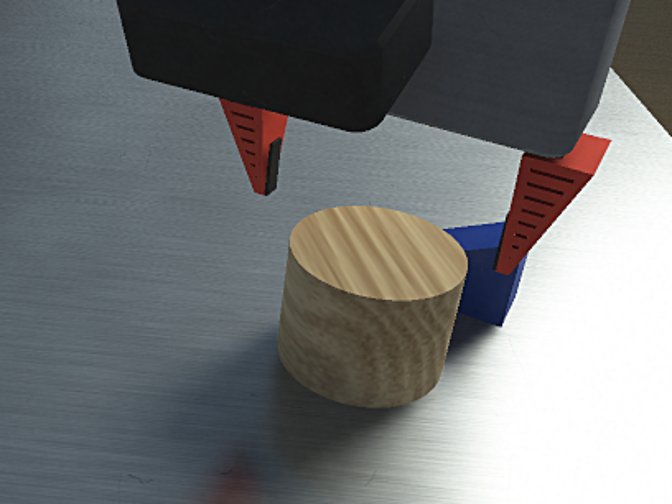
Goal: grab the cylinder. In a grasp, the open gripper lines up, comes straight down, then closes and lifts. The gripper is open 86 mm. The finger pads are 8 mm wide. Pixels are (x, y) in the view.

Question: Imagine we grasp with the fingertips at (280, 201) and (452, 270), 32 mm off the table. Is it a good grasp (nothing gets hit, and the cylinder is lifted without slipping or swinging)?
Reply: No
